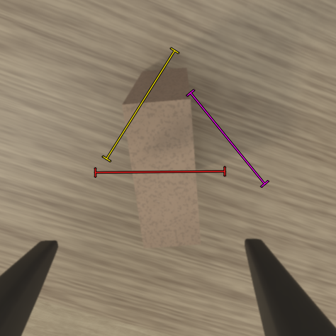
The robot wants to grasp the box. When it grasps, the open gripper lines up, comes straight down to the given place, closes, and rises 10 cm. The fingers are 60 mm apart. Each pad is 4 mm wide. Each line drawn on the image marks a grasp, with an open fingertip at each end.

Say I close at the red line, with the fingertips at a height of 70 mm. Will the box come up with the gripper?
Yes.
